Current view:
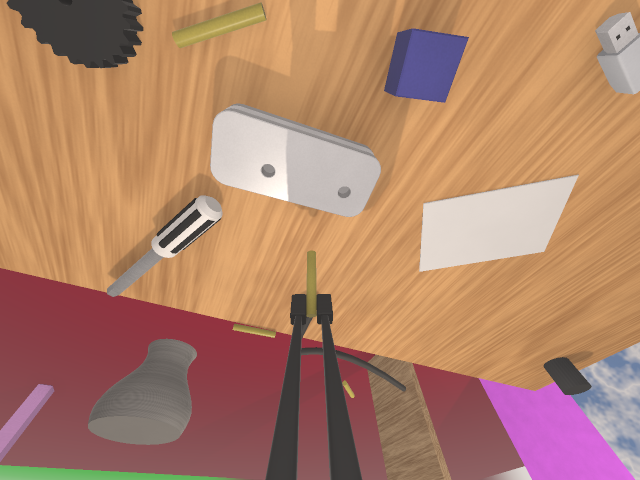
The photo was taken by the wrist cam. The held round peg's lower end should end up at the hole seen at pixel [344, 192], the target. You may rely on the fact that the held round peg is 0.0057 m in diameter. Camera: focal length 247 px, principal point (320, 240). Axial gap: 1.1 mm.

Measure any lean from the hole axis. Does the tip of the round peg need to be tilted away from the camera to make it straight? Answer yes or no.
yes

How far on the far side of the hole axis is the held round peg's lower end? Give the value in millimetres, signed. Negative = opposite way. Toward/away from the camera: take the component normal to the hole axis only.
+38

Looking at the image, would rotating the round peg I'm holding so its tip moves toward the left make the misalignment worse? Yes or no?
No

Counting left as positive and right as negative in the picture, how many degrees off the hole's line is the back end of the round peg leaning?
2.6°

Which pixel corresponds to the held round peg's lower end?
(311, 252)

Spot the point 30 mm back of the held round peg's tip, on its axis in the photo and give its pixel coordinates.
(311, 298)

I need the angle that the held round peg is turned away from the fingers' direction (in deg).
25.8 deg

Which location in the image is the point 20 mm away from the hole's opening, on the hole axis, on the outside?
(349, 211)

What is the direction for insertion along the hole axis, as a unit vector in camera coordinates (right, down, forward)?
[-0.03, -0.60, 0.80]

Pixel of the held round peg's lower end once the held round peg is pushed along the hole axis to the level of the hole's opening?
(311, 251)

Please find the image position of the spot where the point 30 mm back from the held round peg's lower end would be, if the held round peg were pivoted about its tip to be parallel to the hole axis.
(311, 289)

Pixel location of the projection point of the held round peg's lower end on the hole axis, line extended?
(344, 193)
